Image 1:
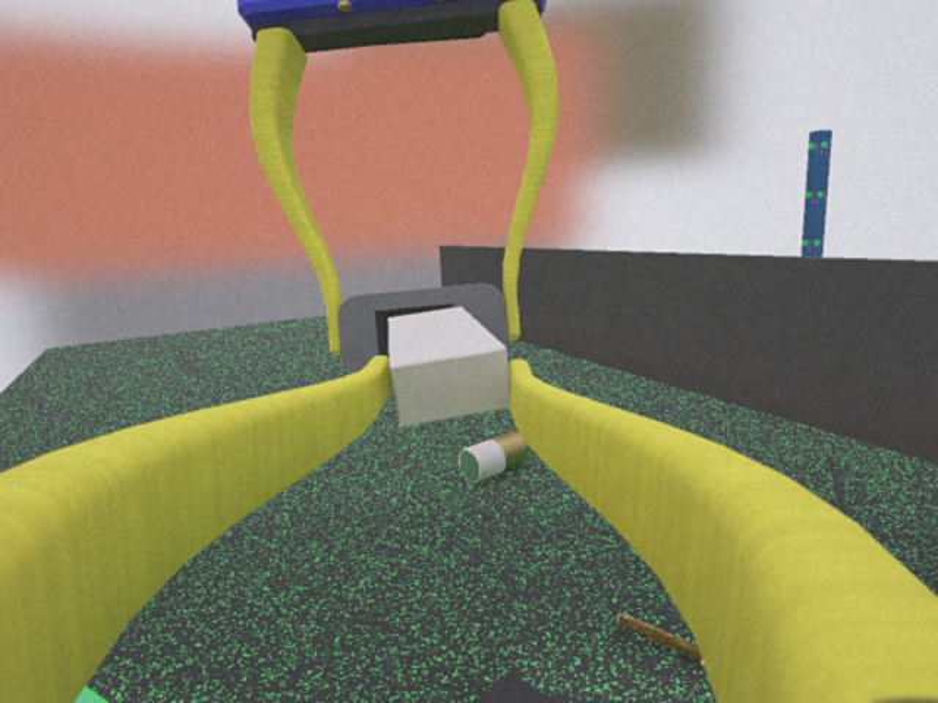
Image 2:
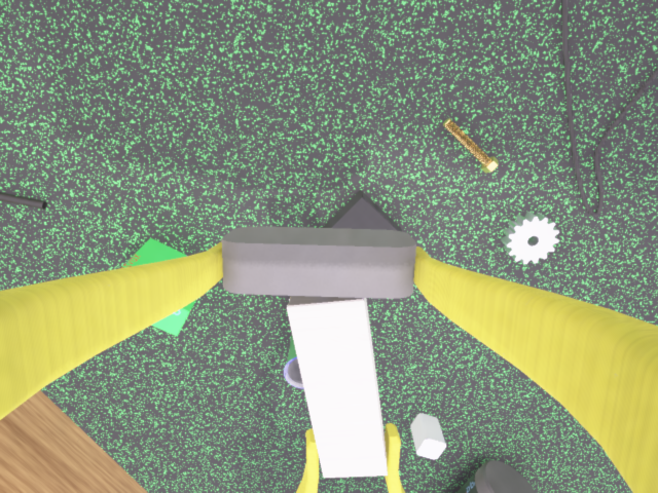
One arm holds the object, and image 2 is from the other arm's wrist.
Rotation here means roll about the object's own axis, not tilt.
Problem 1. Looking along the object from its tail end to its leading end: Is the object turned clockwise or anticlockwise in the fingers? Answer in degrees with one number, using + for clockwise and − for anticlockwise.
-9
